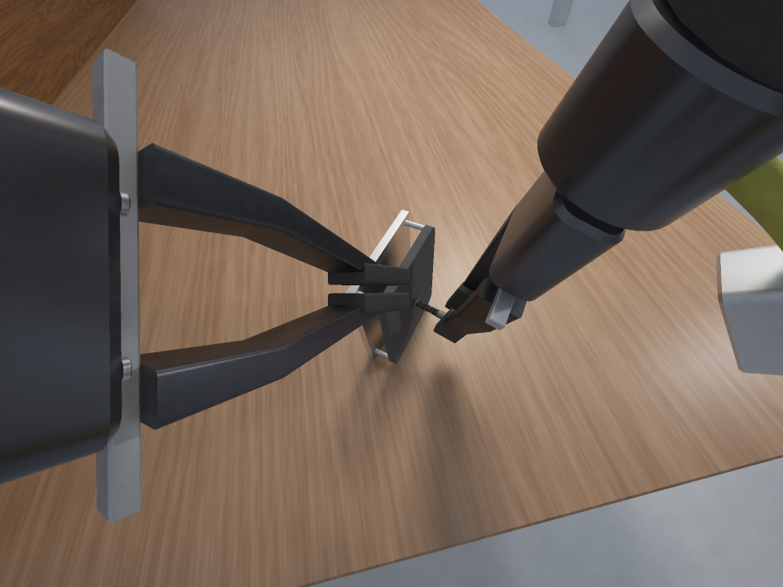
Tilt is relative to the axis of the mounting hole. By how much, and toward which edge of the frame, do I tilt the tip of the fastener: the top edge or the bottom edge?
6° toward the bottom edge

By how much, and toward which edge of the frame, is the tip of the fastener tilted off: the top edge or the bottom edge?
6° toward the top edge

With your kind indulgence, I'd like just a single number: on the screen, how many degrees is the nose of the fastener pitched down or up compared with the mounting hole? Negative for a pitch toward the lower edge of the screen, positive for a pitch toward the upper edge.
+6°
